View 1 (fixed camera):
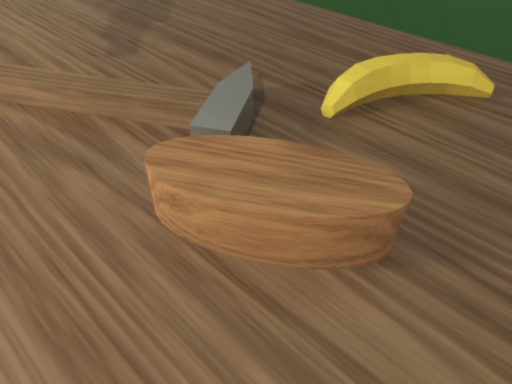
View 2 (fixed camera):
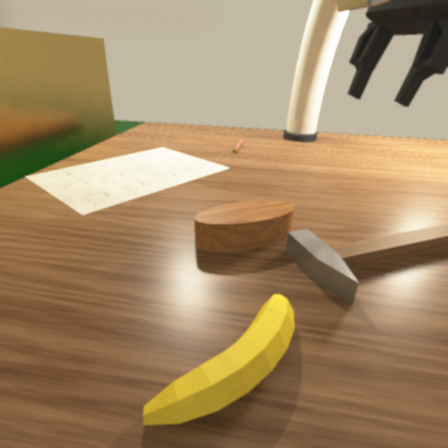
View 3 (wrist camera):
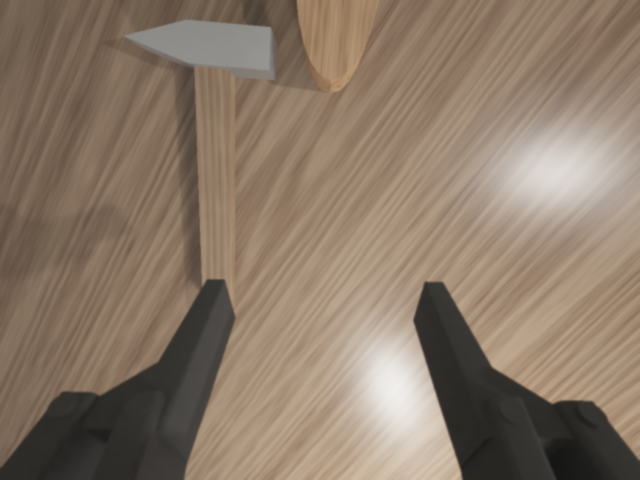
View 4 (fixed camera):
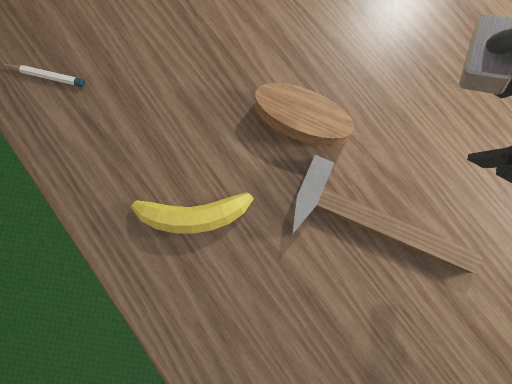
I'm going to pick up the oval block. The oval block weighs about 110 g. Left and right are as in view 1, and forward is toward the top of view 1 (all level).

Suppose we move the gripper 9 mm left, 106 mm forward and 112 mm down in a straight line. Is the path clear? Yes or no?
Yes
